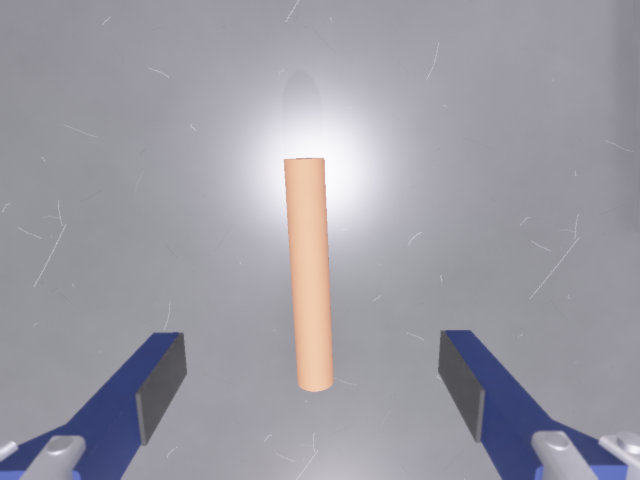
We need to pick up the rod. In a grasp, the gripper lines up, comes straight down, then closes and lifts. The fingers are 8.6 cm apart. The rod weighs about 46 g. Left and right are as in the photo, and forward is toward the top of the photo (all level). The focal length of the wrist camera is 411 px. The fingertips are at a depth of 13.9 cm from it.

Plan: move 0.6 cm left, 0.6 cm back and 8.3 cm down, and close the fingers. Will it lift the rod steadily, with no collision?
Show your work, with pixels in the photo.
Open fingertips: (222, 286) and (382, 285)
Their height above the table: 2.6 cm
Way in: clear.
Between the pads: nothing. They close 0.4 cm short of it.
Answer: No
